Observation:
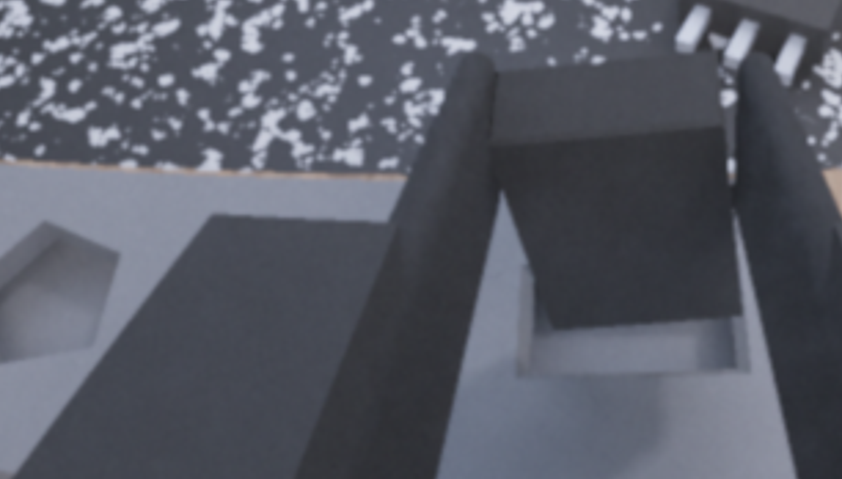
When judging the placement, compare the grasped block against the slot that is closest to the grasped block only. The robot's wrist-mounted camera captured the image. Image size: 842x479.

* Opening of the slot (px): (632, 318)
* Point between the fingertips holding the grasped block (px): (616, 133)
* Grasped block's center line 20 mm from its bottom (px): (629, 212)
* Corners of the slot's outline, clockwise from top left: (531, 274), (729, 270), (738, 363), (528, 367)
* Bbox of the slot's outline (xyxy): [528, 270, 738, 367]
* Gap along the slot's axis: 15.4 mm
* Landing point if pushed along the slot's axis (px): (645, 340)
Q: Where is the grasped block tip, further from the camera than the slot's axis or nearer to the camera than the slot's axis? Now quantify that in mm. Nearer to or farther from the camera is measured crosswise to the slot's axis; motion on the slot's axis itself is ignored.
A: 4.0 mm nearer
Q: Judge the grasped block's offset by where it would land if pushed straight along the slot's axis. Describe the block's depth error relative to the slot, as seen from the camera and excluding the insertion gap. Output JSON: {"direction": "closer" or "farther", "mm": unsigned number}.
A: {"direction": "closer", "mm": 4.0}
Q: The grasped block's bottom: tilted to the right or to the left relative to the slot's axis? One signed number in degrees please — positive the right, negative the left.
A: 8.1
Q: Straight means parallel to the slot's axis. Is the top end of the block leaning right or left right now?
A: Left
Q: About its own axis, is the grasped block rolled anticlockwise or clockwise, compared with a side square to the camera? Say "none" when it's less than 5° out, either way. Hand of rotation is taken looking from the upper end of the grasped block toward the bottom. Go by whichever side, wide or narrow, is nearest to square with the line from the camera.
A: Clockwise
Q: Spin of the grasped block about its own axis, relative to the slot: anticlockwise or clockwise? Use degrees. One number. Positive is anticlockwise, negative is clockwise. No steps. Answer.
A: -0.9
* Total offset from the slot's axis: 4.6 mm
